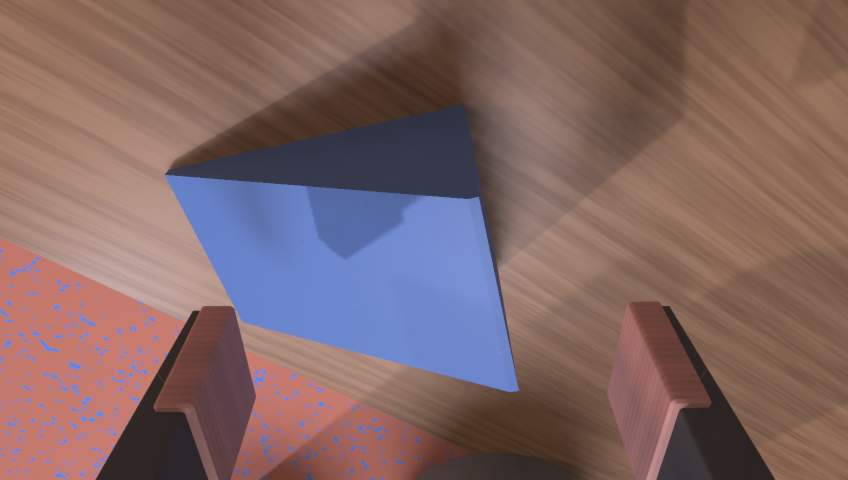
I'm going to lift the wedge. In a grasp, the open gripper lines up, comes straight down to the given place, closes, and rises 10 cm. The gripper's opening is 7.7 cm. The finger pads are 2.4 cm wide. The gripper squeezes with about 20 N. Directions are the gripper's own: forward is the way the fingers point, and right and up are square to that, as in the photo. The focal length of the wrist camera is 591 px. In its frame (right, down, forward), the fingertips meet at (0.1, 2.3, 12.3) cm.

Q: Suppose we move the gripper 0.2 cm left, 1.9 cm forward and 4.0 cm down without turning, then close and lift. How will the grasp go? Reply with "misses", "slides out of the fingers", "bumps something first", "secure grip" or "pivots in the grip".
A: misses
